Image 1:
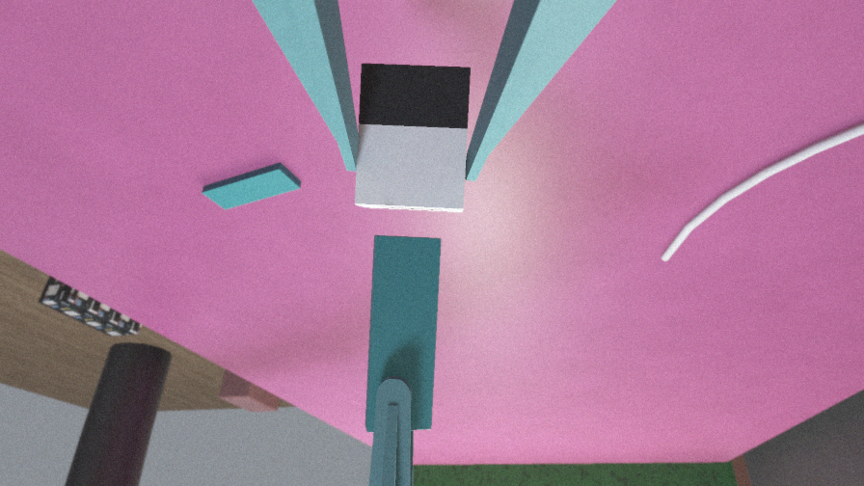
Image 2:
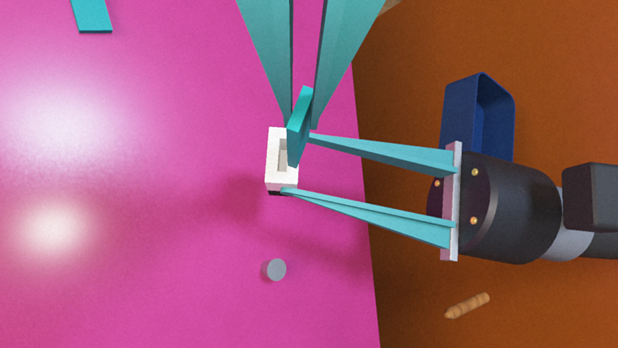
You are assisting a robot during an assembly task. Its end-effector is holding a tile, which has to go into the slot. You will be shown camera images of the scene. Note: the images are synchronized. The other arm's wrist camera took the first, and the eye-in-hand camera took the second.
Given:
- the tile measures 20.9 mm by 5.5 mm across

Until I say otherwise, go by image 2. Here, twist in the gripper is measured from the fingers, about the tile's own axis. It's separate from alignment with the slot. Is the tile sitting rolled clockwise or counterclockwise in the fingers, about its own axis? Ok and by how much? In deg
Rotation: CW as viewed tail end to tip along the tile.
clockwise, 17°

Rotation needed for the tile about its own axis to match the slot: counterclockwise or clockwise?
counterclockwise

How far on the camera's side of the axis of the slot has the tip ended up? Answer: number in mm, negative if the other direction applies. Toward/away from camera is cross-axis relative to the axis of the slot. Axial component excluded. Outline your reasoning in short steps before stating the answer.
Image 2: tip at (298, 151), slot at (283, 154)
Image 1: tip at (407, 236), slot at (411, 208)
Let g be the gap along the axis, d the offset away from image 2's camera, and s the offset to the right in image 2
s ≈ 9.1 mm
In image 2 it looks 1.3 mm out along the axis: 0.28 g + 0.96 d - 0.07 s = 1.3
In image 1 it looks 9.0 mm out along the axis: 1.0 g + 0.01 d - 0.03 s = 9.0
Solving: g = 9.3 mm, d = -0.7 mm
Answer: 0.7

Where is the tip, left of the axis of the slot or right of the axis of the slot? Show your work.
Tip at (298, 151), slot at (283, 154)
Gap along the axis ≈ 9.3 mm
Pushed straight in, it lands at (298, 155)
Its miss has a component of 15.1 px right
Scale that way ≈ 1.65 px/mm
Offset = 15.1 / 1.65 = 9.2 mm
Answer: right

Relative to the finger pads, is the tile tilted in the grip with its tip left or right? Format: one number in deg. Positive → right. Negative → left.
0
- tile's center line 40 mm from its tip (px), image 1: (401, 360)
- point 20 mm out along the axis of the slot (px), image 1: (408, 267)
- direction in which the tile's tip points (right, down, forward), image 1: [0.05, -1.00, -0.02]
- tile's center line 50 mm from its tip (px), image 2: (300, 118)
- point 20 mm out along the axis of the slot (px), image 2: (282, 144)
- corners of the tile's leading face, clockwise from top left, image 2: (300, 134), (308, 137), (296, 169), (287, 166)
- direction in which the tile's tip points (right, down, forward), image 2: [-0.05, 0.24, 0.97]
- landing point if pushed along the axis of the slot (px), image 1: (409, 207)

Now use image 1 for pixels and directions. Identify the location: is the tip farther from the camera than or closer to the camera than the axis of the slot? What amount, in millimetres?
closer, 9.1 mm

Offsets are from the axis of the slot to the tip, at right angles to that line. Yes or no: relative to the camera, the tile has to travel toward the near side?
No
